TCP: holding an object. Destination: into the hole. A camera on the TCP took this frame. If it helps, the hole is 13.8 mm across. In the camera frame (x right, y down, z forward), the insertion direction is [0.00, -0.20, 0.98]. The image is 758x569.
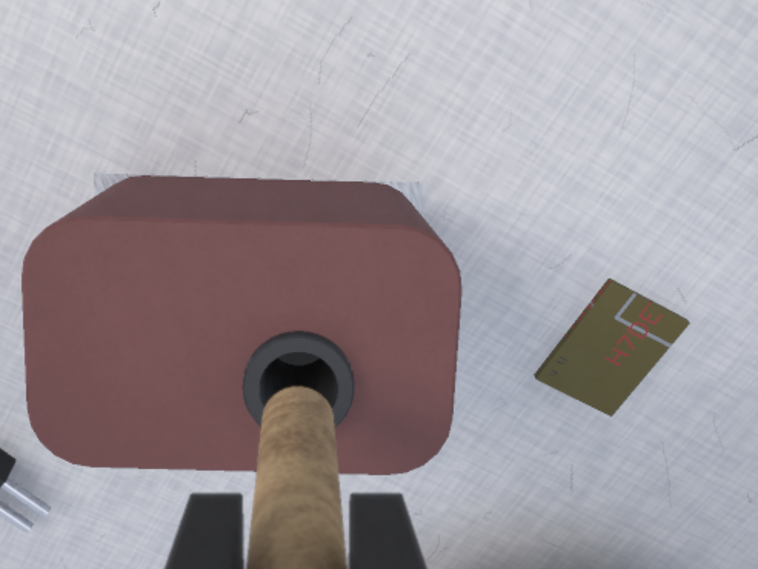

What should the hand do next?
It's lined up and straight, so slide it straight in.
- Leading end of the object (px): (297, 420)
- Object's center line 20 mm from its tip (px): (297, 486)
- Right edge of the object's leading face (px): (333, 420)
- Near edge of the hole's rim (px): (298, 351)
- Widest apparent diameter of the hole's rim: 79 px
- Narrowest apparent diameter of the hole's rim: 74 px
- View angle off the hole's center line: 23°
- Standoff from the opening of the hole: 13.7 mm
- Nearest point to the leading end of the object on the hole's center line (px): (298, 424)
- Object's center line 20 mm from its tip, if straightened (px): (297, 485)
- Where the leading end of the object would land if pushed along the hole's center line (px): (298, 385)
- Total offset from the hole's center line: 0.7 mm
